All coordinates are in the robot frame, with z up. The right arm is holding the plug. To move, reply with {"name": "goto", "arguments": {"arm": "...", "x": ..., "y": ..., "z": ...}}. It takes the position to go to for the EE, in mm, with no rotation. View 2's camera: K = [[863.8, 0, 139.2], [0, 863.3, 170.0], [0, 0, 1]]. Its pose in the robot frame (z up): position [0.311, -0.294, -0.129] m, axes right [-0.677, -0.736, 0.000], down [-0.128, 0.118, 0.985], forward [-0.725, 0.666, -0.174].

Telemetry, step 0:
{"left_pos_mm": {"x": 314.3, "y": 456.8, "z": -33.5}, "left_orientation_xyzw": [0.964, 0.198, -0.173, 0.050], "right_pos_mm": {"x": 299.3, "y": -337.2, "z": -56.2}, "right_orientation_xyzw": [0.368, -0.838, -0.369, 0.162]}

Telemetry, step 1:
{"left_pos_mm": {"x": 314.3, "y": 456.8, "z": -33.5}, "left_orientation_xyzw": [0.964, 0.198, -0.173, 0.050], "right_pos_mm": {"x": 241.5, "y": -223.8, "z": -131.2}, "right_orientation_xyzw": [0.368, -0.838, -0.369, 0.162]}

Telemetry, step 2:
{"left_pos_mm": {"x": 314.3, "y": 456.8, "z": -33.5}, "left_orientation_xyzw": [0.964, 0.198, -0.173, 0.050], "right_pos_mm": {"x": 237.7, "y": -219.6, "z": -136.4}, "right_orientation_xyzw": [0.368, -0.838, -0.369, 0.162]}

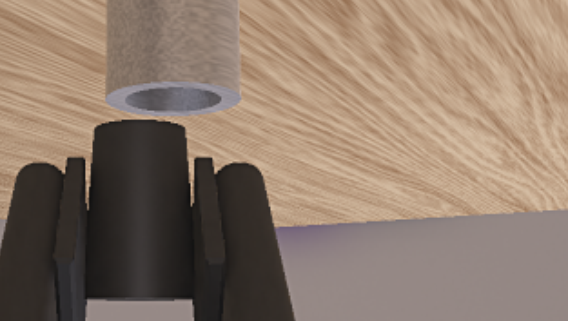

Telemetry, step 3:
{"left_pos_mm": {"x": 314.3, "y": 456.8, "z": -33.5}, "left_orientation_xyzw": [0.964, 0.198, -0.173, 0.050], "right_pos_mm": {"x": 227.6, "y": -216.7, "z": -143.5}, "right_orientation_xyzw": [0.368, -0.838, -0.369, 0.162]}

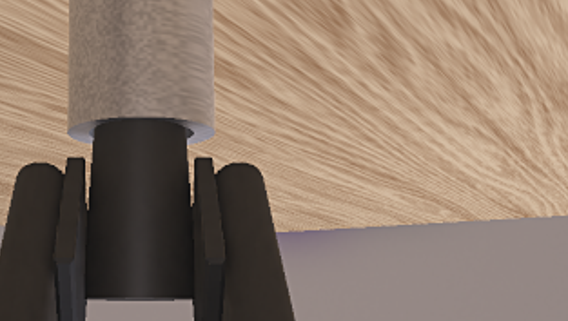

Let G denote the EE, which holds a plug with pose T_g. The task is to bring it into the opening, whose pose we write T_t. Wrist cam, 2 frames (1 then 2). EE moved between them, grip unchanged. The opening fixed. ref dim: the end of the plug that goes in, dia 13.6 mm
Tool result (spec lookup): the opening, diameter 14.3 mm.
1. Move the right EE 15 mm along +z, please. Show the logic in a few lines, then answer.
Now at {"x": 227.6, "y": -216.7, "z": -143.5}
Move by {"x": 0.0, "y": 0.0, "z": 15.0}
x: 227.6 + 0.0 = 227.6
y: -216.7 + 0.0 = -216.7
z: -143.5 + 15.0 = -128.5
Answer: {"name": "goto", "arguments": {"arm": "right", "x": 227.6, "y": -216.7, "z": -128.5}}
